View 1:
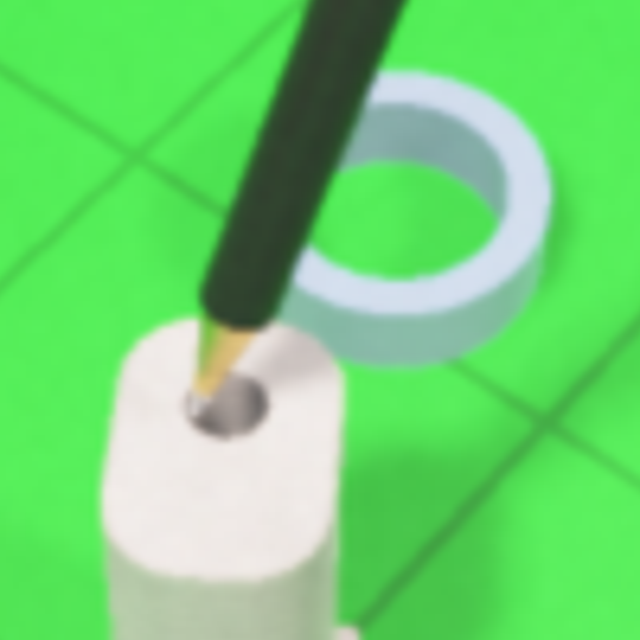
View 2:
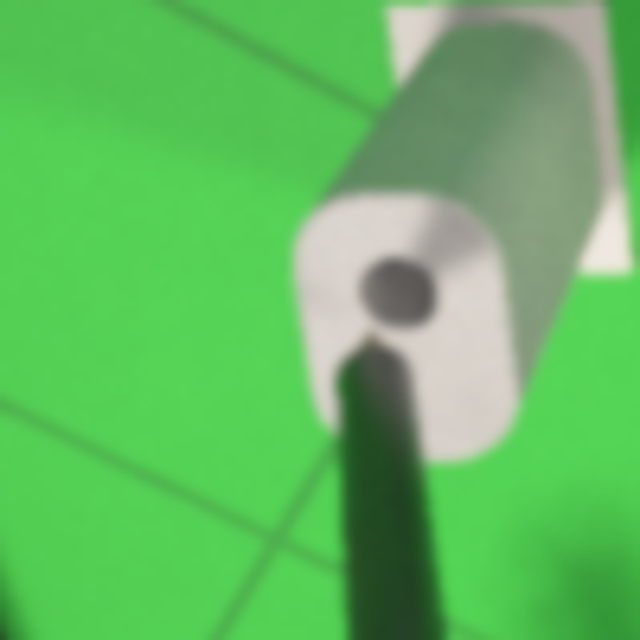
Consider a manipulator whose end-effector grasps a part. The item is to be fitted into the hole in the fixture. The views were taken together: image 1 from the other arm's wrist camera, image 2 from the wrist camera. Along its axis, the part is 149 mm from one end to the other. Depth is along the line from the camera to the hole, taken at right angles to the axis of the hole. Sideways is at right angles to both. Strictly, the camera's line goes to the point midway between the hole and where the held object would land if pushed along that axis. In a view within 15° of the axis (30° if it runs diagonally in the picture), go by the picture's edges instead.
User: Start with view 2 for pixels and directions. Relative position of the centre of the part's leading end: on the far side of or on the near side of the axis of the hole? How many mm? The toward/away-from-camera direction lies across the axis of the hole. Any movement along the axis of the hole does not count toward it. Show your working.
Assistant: View 2: leading end at (370, 333), hole at (398, 293)
View 1: leading end at (193, 414), hole at (226, 405)
Let g be the gap along the axis, d the offset away from view 2's camera, and s the offset to the right in view 2
s ≈ -0.4 mm
In view 2 it looks 4.6 mm out along the axis: 0.47 g + 0.88 d = 4.6
In view 1 it looks -0.7 mm out along the axis: 0.62 g - 0.6 d - 0.51 s = -0.7
Solving: g = 2.4 mm, d = 4.0 mm
So: Far side, 4.0 mm
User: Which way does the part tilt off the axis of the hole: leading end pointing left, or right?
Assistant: Left
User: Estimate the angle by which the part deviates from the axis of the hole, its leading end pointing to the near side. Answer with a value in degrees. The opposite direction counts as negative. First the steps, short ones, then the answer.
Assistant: Leading end at (370, 333)
50 mm back along its center line: (387, 527)
If it were straight, that would be at (215, 599)
The difference has a component of 128.0 px to the near side
At about 10.86 px/mm, that's 128.0 / 10.86 = 11.8 mm
Its tail end leans asin(11.8 / 50) = 14° that way, so its leading end points to the far side
So: -14
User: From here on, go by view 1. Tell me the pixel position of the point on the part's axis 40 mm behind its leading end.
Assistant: (330, 70)
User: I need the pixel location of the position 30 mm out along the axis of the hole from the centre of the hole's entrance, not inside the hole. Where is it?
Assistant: (221, 169)
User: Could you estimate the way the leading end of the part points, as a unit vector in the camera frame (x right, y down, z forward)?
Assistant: [-0.25, 0.60, 0.76]
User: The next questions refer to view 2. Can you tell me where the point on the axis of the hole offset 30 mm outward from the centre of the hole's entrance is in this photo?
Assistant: (316, 436)
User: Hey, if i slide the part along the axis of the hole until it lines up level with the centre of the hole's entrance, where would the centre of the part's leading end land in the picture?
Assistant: (376, 323)
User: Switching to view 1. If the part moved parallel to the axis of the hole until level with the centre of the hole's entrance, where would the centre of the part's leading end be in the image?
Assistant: (193, 430)
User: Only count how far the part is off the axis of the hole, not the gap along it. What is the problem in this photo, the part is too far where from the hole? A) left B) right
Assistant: A
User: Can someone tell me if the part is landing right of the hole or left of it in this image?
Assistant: It's landing left of it.
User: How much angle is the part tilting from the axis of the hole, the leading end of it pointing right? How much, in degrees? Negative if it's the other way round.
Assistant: -17
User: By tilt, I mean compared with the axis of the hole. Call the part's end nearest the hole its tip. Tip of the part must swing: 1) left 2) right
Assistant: 2
